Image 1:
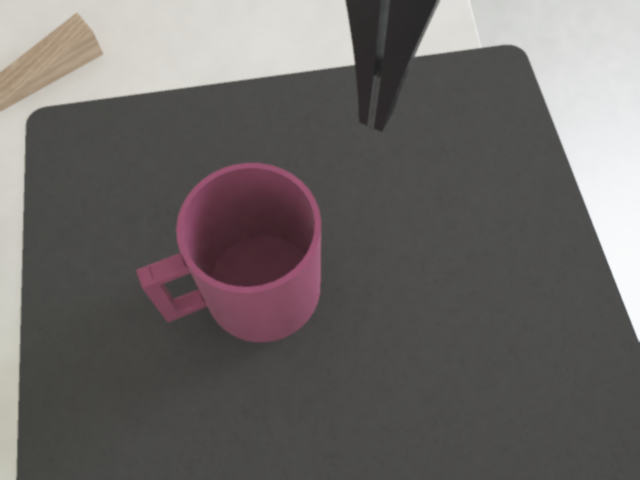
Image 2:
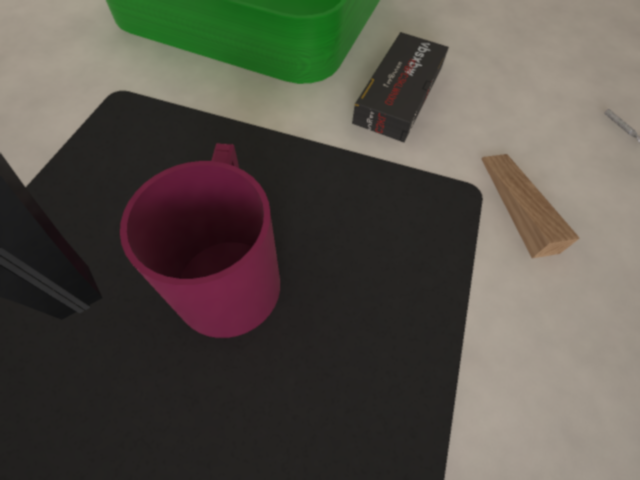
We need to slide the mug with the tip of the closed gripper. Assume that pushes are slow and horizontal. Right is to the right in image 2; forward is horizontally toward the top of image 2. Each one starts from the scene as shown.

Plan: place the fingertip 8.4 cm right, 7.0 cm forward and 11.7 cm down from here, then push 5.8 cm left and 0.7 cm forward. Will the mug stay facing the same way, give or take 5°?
Yes.

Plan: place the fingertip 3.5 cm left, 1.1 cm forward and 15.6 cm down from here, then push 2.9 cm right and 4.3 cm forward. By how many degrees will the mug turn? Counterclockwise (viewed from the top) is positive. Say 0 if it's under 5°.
0

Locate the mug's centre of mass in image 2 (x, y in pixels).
[219, 254]

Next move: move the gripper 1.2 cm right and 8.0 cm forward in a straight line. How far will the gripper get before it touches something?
All the way

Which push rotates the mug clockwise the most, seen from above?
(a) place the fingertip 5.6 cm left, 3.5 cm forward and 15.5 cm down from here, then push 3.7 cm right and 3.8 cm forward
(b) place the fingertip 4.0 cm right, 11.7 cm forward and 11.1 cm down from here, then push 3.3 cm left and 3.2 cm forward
(a)

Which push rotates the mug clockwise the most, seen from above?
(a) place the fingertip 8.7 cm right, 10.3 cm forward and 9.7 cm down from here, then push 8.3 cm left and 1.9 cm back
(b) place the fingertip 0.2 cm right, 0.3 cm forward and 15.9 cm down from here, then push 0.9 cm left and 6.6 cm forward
(b)
